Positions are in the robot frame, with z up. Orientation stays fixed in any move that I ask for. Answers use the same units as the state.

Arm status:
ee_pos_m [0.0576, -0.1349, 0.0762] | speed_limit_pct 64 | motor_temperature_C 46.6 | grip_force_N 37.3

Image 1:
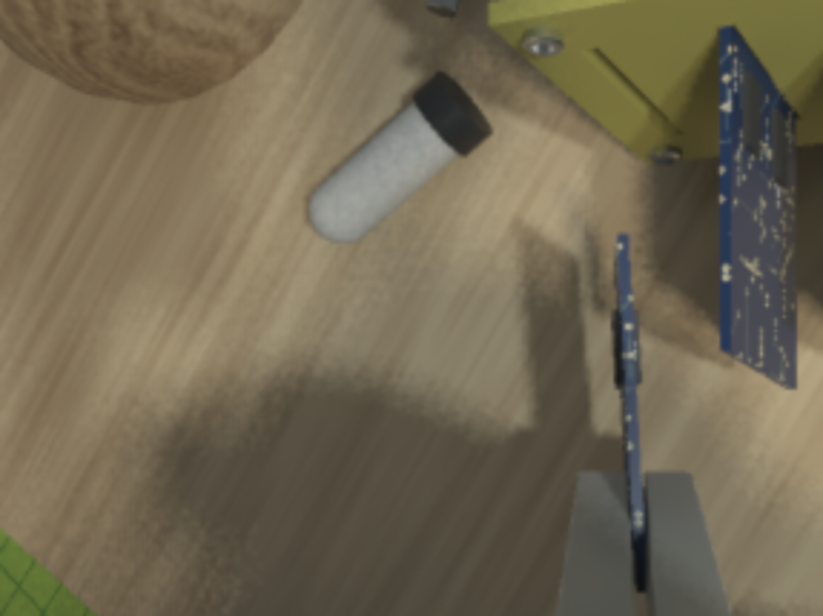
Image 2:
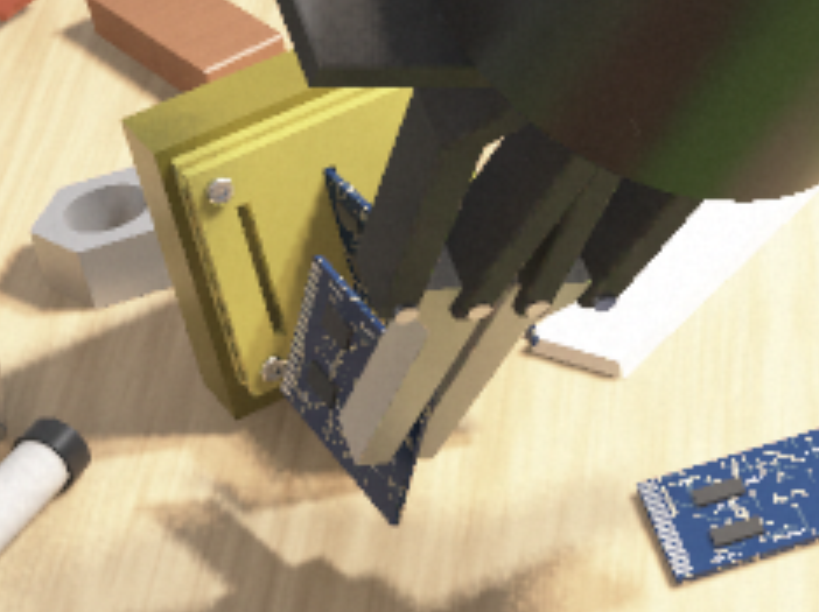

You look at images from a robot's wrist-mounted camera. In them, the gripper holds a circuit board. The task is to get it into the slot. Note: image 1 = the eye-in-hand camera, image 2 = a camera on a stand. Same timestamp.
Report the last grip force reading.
37.3 N
